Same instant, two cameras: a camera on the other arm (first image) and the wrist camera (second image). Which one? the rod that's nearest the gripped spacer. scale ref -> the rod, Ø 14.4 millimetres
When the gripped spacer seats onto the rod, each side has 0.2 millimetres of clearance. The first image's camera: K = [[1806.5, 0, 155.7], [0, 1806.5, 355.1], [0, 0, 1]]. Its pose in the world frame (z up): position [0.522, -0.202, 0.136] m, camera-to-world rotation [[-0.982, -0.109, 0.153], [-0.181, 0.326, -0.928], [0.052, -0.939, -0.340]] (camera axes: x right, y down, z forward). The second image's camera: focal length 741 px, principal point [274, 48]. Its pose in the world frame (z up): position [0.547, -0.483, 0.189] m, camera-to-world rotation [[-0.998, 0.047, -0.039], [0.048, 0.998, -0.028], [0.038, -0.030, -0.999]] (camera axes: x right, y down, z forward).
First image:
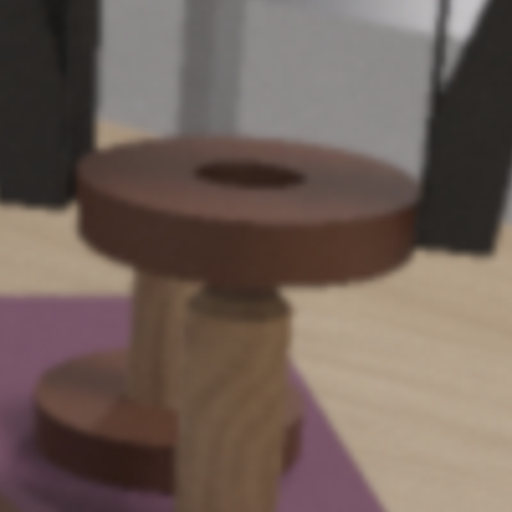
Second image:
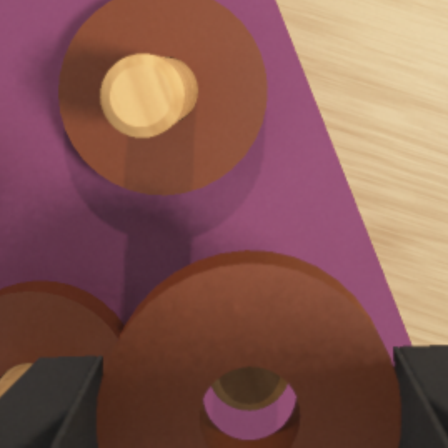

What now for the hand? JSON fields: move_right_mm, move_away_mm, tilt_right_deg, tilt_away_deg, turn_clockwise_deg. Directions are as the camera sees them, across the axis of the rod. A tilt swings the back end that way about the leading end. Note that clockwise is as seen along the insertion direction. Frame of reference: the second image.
{"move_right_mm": 0.0, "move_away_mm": -0.1, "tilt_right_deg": 0, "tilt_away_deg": 0, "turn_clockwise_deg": 0}
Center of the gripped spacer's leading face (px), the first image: [245, 238]
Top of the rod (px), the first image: [241, 290]
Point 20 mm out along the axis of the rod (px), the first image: [251, 144]
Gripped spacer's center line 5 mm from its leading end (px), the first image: [247, 201]
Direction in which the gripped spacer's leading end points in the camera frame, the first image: [-0.05, 0.94, 0.34]
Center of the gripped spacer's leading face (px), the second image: [249, 392]
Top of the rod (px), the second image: [249, 373]
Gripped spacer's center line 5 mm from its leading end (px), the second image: [249, 406]
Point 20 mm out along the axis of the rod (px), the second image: [249, 430]
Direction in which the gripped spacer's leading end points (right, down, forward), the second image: [-0.04, 0.03, 1.00]
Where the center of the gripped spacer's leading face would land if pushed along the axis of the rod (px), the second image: [249, 373]
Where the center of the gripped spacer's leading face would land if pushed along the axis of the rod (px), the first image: [241, 290]
